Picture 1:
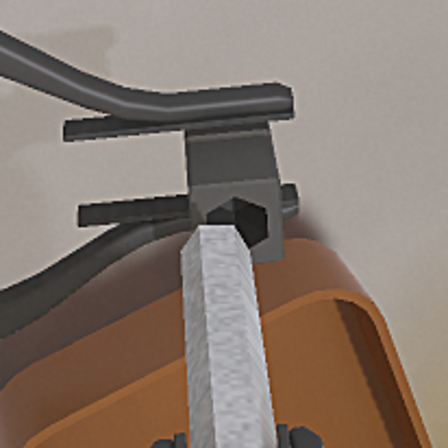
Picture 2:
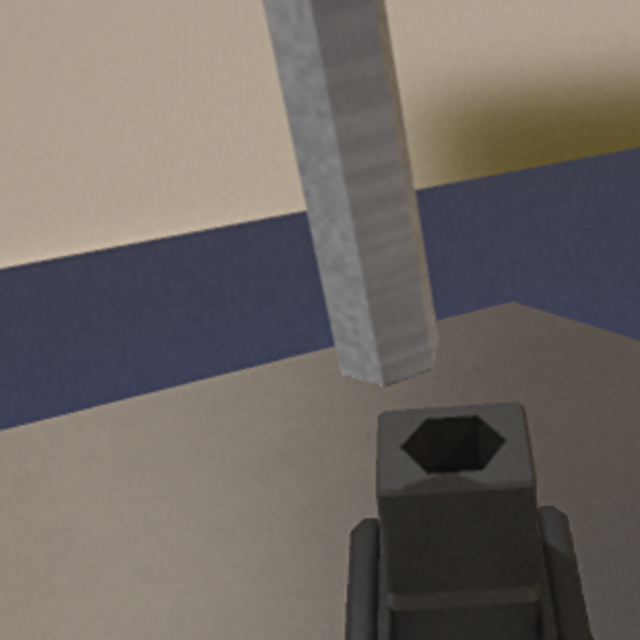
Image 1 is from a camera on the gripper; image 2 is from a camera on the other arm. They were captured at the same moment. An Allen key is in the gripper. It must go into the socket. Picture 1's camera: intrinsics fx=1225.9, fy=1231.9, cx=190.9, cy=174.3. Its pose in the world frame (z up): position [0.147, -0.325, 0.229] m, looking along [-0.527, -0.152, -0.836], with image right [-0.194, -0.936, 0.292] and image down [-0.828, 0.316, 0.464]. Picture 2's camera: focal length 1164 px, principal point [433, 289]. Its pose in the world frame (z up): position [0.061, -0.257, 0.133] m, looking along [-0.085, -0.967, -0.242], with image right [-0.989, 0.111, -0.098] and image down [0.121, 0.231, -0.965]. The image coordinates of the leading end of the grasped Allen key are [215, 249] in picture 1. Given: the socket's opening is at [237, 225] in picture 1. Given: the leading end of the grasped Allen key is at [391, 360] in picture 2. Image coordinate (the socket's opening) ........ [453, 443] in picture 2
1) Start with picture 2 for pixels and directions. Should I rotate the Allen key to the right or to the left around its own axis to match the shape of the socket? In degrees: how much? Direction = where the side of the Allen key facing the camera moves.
Left, 23 degrees
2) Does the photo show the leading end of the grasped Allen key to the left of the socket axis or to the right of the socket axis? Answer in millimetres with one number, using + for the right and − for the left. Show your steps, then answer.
Tip at [391, 360], socket at [453, 443]
Gap along the axis ≈ 11.2 mm
Pushed straight in, it lands at [402, 470]
Its miss has a component of 53.1 px to the left
Scale that way ≈ 11.43 px/mm
Offset = 53.1 / 11.43 = 4.6 mm
Answer: -4.6
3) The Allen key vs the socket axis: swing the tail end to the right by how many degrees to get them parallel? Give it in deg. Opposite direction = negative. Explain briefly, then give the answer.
Tip at [391, 360]
20 mm back along its center line: [349, 132]
If it were straight, that would be at [368, 130]
The difference has a component of 19.4 px to the left
At about 13.65 px/mm, that's 19.4 / 13.65 = 1.4 mm
Its tail end leans asin(1.4 / 20) = 4° that way, so its tip points to the right
Answer: 4
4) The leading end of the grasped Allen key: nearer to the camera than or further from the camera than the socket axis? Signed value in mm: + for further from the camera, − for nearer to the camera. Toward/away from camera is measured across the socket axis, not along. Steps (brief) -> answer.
Picture 2: tip at [391, 360], socket at [453, 443]
Picture 1: tip at [215, 249], socket at [237, 225]
Let g be the gap along the axis, d the offset away from picture 2's camera, and s the offset to the right in picture 2
s ≈ -4.6 mm
In picture 2 it looks 7.0 mm out along the axis: 0.8 g + 0.59 d + 0.02 s = 7.0
In picture 1 it looks -3.2 mm across the axis (right is positive): 1.0 d - 0.01 s = -3.2
Solving: g = 11.3 mm, d = -3.2 mm
Answer: -3.2
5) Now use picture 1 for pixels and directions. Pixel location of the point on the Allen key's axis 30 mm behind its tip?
[229, 399]
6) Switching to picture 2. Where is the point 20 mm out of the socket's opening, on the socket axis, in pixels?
[438, 242]
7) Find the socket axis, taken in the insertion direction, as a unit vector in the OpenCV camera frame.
[0.07, 0.87, 0.48]
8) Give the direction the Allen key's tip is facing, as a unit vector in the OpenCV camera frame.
[0.14, 0.87, 0.48]
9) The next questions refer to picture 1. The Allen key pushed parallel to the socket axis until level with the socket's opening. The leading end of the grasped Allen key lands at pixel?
[210, 200]
